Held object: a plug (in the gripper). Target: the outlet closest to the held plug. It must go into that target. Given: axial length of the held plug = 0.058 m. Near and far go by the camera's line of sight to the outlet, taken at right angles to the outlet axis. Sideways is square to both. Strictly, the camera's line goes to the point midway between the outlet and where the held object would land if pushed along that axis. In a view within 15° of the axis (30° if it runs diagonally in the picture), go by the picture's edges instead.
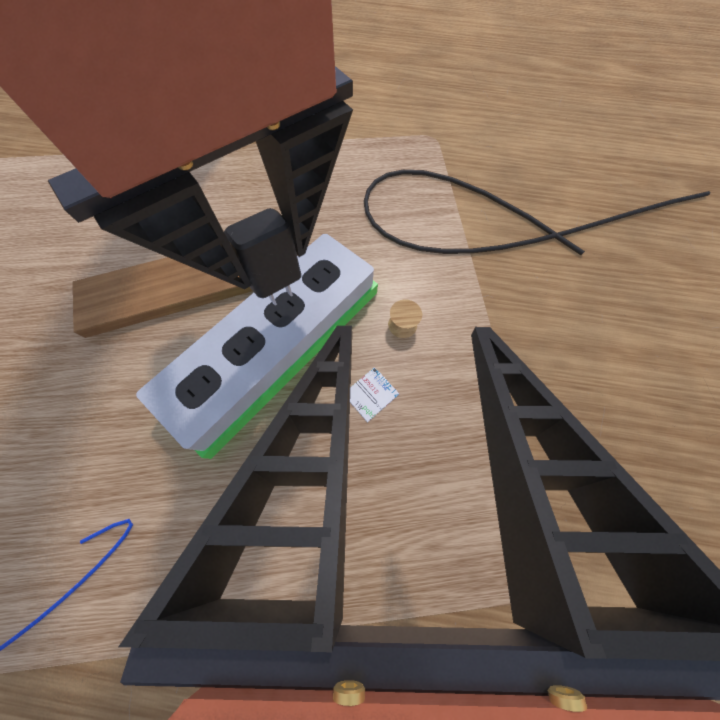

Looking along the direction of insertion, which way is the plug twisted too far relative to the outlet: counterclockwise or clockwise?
clockwise
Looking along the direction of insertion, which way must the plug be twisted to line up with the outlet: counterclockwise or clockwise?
counterclockwise
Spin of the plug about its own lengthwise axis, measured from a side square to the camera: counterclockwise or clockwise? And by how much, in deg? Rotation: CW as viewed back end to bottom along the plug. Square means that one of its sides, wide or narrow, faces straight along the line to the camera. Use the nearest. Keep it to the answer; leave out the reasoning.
counterclockwise, 16°
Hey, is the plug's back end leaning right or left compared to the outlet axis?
right
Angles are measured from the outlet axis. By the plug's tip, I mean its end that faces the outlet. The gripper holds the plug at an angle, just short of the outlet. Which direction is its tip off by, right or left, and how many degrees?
Left, 3 degrees
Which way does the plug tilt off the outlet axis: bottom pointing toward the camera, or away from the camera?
toward
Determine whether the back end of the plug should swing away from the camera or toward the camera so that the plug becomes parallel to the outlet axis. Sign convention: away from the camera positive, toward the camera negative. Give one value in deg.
-6
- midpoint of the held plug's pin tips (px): (281, 297)
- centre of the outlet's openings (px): (284, 308)
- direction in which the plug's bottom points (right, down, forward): [-0.01, 0.47, 0.88]
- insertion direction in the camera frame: [-0.01, 0.36, 0.93]
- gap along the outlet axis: 18.7 mm
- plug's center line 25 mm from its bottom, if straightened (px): (271, 275)
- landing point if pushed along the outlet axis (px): (287, 311)
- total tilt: 7°
